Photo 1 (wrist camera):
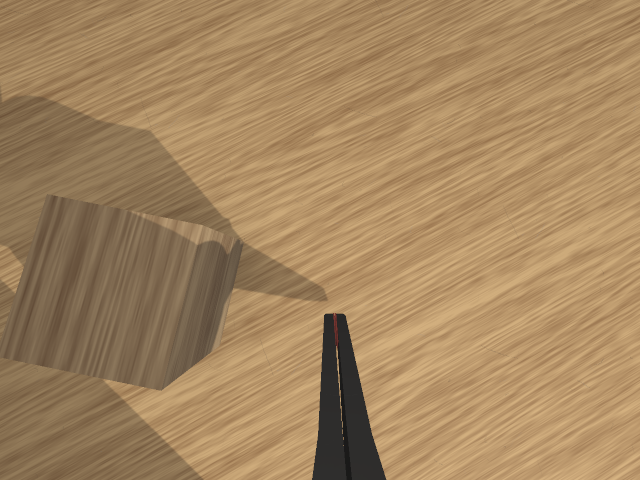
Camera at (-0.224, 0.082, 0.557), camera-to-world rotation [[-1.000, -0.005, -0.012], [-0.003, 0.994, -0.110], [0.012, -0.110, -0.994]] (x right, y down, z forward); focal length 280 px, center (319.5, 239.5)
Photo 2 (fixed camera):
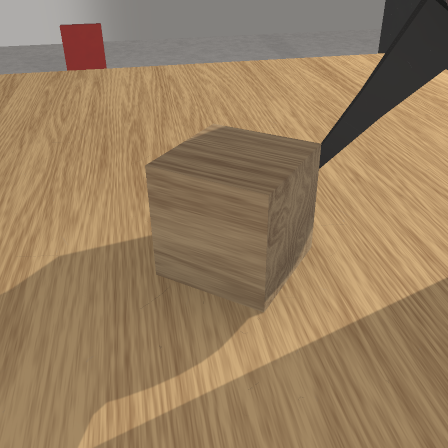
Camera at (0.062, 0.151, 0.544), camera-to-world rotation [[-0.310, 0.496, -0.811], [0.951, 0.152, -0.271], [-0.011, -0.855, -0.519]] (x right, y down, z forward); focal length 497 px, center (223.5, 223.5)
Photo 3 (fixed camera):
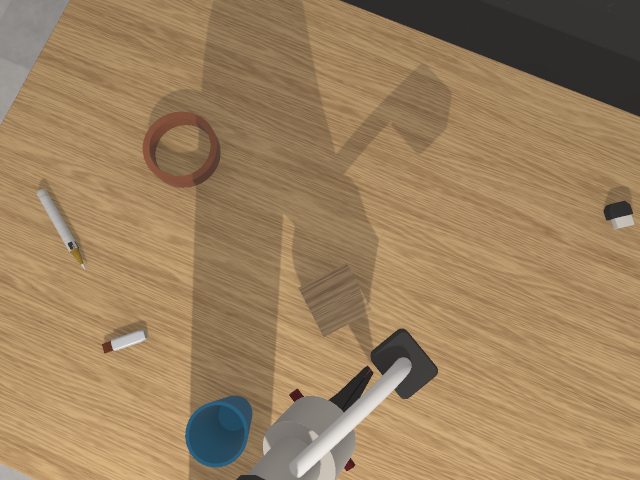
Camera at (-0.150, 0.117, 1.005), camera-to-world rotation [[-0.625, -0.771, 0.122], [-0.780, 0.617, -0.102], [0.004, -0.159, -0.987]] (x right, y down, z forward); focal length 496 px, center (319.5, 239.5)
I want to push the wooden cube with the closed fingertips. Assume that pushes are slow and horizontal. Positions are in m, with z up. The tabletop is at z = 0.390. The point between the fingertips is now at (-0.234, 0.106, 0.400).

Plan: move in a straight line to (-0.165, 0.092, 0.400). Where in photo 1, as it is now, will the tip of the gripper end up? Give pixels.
(208, 288)

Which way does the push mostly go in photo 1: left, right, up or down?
left

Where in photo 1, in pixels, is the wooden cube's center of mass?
(150, 284)

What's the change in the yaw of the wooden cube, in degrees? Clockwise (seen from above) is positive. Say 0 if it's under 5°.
0
